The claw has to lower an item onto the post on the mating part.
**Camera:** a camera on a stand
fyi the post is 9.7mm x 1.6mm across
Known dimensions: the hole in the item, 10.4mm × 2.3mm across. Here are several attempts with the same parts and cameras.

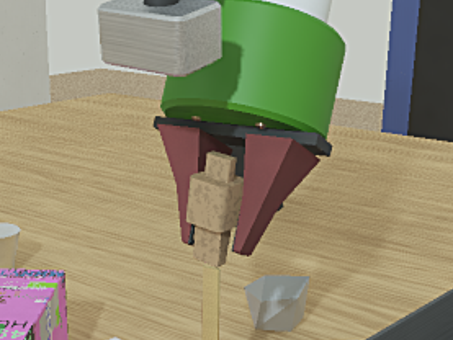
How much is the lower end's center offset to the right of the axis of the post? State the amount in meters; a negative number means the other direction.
-0.0012
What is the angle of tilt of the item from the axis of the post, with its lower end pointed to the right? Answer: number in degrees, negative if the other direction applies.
-6
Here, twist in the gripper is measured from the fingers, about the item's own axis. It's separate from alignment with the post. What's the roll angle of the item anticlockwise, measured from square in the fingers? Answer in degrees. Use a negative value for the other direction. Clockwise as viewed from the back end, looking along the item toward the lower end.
-7
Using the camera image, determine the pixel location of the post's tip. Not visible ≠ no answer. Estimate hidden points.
(211, 266)

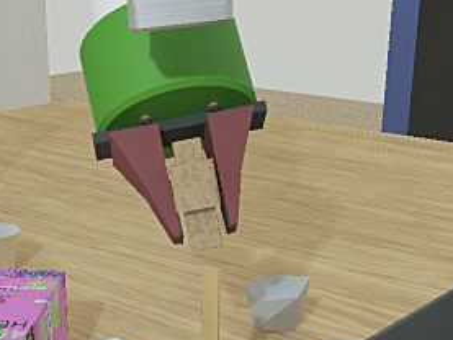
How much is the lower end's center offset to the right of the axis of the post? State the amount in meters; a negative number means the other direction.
-0.0023
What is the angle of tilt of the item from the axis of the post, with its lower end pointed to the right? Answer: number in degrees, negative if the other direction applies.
12
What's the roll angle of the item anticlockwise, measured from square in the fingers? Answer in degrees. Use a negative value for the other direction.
-9
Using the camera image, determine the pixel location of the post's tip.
(211, 266)

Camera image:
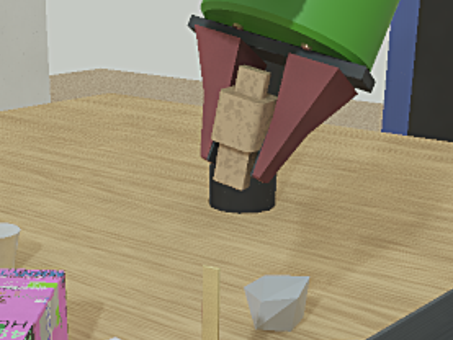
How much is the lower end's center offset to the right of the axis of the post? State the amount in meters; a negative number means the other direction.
0.0084
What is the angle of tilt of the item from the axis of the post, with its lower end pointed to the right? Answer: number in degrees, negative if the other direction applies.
-10
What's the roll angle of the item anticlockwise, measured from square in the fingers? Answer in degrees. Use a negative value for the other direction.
0
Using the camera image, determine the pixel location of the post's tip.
(211, 266)

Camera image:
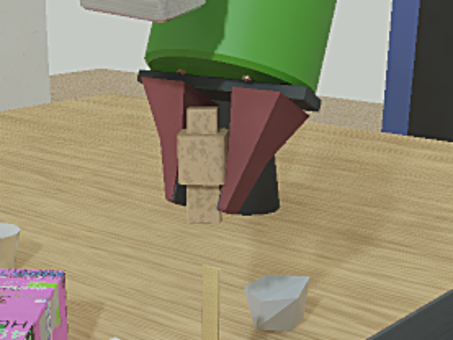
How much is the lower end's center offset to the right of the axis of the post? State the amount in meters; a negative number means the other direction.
-0.0035
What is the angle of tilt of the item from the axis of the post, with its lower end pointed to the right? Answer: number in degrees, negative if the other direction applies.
2
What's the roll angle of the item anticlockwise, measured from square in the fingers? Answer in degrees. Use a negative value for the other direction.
21
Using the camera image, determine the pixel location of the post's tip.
(211, 266)
